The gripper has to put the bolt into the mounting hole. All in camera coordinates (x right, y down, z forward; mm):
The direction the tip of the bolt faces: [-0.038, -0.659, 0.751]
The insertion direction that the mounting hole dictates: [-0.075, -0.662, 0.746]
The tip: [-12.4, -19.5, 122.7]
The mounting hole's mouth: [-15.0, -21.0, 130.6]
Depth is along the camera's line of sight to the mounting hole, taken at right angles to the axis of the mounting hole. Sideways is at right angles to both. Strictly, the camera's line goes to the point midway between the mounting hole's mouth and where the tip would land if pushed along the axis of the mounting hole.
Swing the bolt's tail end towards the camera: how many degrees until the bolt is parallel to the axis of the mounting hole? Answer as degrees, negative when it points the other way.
0
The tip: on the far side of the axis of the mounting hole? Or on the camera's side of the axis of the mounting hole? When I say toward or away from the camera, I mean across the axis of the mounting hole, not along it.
camera's side
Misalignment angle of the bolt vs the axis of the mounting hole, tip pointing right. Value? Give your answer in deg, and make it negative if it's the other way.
+2
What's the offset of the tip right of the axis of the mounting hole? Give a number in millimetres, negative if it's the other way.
+1.8
